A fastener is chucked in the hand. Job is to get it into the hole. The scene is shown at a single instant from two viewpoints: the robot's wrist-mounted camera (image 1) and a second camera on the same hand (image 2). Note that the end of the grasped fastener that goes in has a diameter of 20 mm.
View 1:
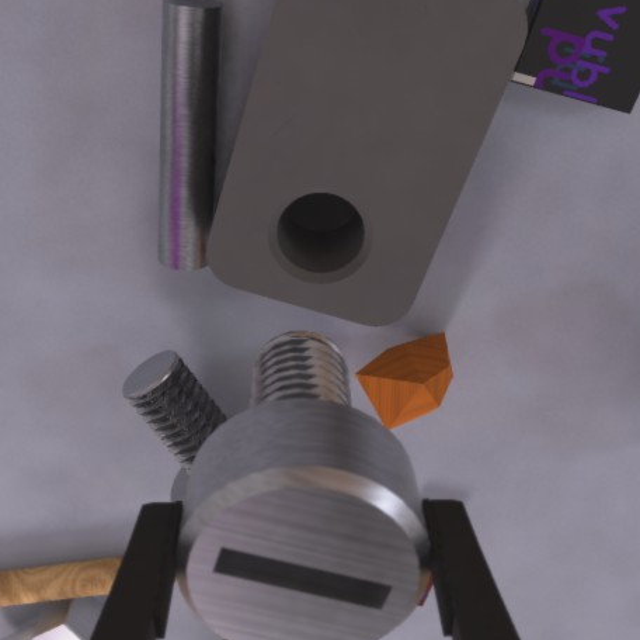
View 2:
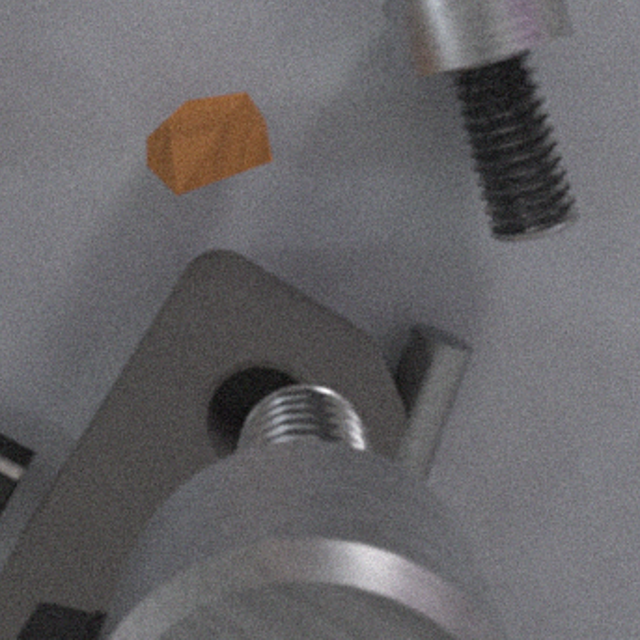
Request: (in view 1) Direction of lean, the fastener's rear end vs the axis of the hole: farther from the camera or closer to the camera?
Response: closer
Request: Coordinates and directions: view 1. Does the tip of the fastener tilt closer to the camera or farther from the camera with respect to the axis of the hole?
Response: farther
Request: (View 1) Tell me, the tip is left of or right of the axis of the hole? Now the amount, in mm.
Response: left, 3.2 mm
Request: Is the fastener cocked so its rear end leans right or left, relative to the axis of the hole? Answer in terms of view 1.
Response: right
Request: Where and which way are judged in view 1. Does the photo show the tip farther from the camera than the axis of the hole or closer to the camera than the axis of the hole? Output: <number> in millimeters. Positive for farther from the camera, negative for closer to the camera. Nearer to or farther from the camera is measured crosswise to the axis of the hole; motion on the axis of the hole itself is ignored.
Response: +13.5
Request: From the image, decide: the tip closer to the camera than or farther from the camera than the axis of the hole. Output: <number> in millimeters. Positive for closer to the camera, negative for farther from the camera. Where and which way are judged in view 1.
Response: -13.5
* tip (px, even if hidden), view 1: (300, 369)
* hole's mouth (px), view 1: (320, 237)
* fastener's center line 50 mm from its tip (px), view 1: (302, 542)
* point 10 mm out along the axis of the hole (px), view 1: (320, 255)
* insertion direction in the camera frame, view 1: [0.04, -0.46, 0.88]
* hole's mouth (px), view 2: (259, 425)
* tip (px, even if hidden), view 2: (304, 447)
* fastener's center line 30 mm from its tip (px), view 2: (305, 576)
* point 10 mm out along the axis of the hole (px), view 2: (259, 448)
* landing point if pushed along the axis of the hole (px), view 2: (295, 362)
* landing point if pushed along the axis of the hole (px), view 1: (305, 286)
